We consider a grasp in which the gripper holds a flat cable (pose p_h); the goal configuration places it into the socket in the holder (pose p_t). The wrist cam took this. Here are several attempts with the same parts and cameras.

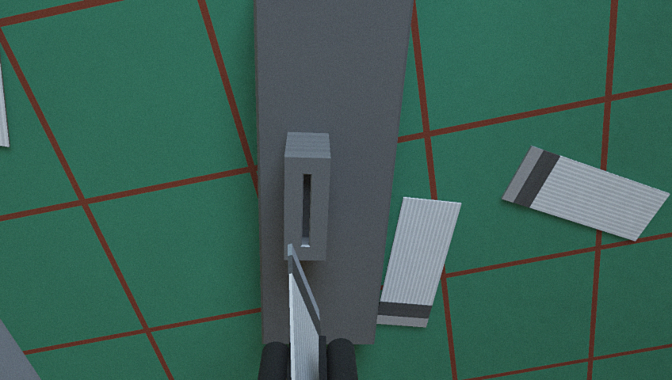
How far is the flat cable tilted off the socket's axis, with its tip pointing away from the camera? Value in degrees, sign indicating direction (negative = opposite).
-0.2

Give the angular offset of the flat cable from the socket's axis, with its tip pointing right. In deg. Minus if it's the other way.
-3.2

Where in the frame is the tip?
(303,278)

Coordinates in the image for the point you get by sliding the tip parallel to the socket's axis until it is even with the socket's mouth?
(304,234)

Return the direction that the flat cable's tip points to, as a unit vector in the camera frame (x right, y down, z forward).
[-0.10, -0.45, 0.88]

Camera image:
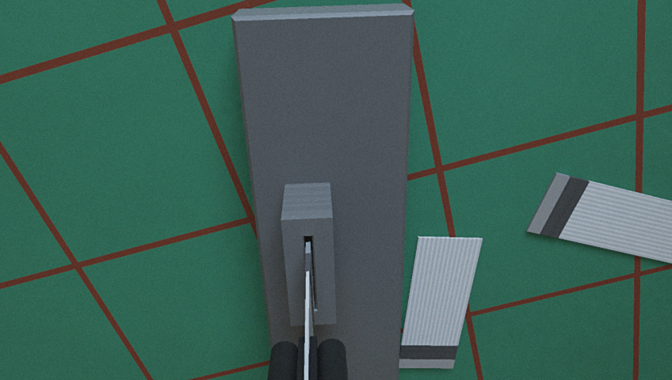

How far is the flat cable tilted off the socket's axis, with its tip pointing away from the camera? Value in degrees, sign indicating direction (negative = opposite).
0.0

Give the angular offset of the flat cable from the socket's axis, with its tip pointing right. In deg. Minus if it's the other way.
0.0

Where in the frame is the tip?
(310,278)

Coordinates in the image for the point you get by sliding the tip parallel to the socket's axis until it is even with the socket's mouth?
(310,275)

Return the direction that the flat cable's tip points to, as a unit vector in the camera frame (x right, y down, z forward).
[-0.04, -0.45, 0.89]

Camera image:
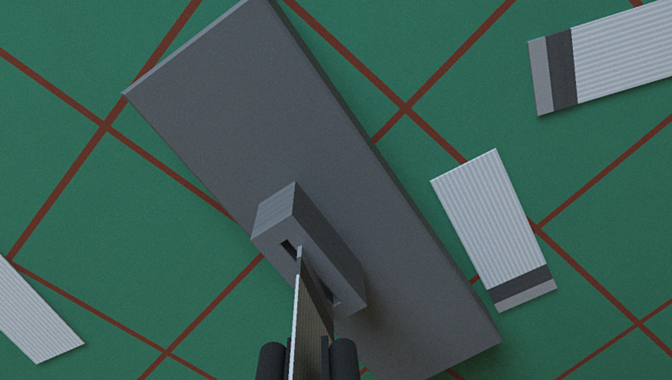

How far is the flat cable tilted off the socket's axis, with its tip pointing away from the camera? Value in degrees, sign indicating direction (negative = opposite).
0.0

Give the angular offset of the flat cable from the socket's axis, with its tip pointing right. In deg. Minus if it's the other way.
0.0

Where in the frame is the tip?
(316,280)

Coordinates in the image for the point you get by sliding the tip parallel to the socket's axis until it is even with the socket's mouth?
(316,280)

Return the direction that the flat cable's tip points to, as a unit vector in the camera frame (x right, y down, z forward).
[-0.03, -0.43, 0.90]

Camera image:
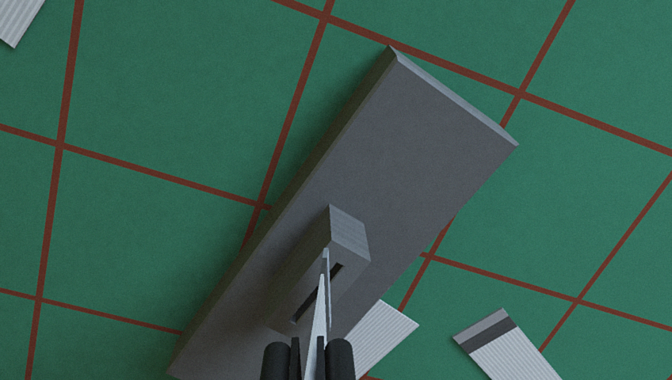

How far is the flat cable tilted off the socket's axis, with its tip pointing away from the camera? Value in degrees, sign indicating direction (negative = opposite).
4.2

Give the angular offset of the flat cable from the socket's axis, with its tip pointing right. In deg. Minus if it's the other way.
5.7

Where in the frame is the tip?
(327,285)

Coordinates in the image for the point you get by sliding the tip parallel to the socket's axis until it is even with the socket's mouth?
(327,275)

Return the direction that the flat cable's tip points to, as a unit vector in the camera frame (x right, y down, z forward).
[0.06, -0.39, 0.92]
